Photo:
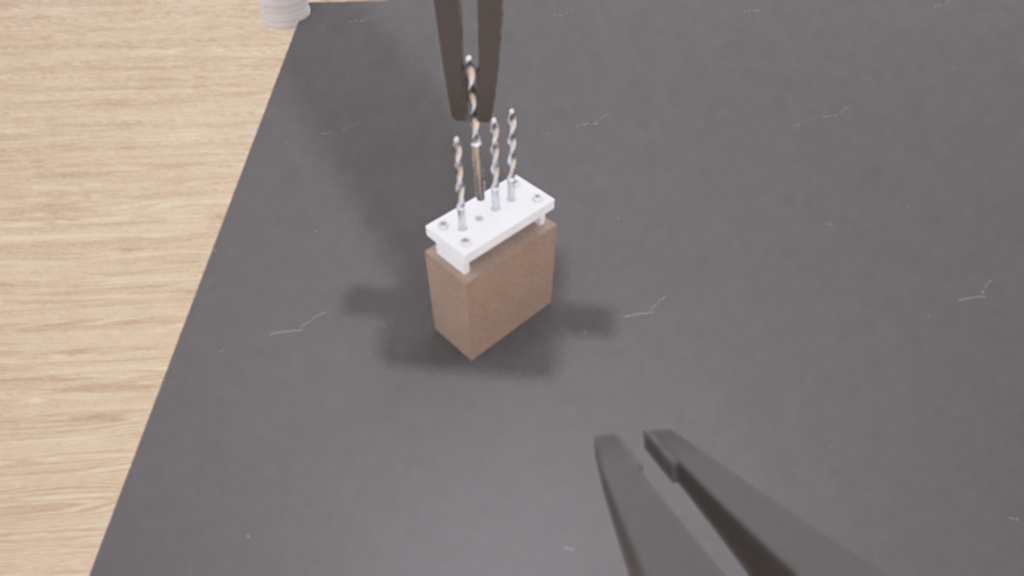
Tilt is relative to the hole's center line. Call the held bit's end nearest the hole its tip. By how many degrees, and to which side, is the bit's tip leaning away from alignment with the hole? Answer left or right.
2 degrees, right
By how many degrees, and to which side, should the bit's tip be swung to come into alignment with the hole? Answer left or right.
2 degrees, left
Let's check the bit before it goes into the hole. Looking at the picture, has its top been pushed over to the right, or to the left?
Left
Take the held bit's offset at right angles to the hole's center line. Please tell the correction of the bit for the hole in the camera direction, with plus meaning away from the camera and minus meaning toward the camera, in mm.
+12.0 mm
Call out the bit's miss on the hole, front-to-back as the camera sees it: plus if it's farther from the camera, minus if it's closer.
-12.0 mm
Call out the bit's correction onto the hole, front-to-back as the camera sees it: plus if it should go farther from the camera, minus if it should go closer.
+12.0 mm
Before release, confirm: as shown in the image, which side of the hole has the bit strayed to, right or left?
Right
